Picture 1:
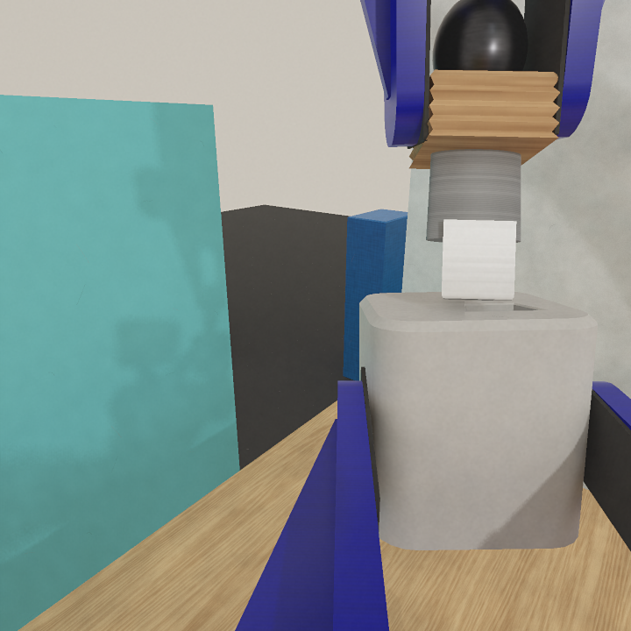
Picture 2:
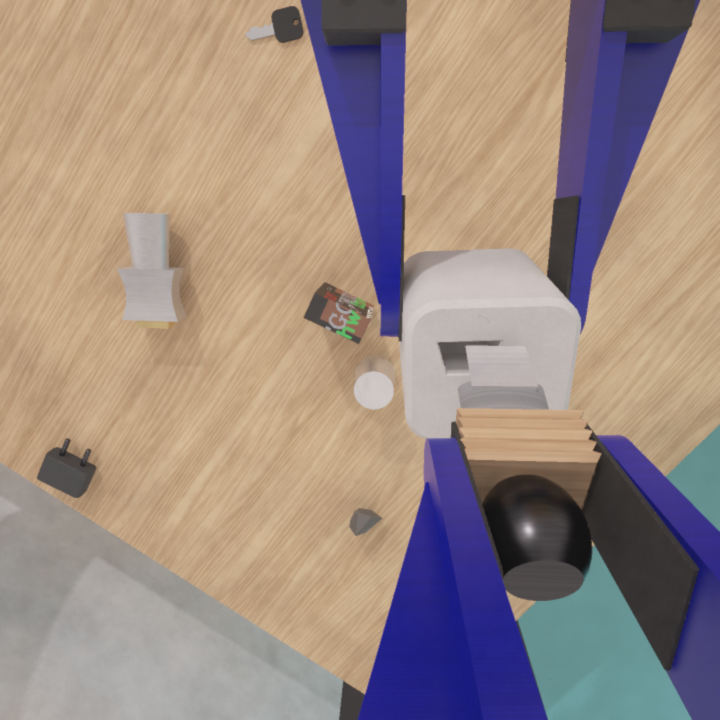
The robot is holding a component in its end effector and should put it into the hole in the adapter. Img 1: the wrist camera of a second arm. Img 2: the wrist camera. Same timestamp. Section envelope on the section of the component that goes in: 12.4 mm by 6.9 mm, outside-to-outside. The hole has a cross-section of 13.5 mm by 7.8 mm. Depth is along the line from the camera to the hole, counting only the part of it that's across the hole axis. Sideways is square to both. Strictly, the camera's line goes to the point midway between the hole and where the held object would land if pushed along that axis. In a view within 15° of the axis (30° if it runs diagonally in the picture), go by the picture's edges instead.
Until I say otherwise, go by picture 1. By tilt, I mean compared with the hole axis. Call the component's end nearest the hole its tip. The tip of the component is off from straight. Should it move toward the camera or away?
away
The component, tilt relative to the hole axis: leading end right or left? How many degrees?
1 degree right
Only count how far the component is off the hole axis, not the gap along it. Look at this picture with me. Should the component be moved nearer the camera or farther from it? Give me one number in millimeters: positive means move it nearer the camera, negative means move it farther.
-2.3 mm
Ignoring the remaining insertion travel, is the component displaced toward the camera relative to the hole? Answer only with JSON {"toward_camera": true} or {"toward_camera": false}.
{"toward_camera": true}
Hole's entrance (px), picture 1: (497, 306)
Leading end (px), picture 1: (471, 299)
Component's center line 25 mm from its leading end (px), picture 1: (475, 159)
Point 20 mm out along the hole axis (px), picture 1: (503, 192)
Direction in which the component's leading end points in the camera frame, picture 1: [-0.03, 1.00, 0.01]
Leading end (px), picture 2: (493, 358)
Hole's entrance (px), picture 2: (468, 358)
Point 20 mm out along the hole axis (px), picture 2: (485, 407)
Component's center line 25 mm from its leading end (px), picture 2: (512, 443)
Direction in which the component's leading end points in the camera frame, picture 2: [0.07, -0.60, 0.80]
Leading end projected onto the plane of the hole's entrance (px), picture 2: (491, 355)
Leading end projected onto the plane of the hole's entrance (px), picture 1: (470, 308)
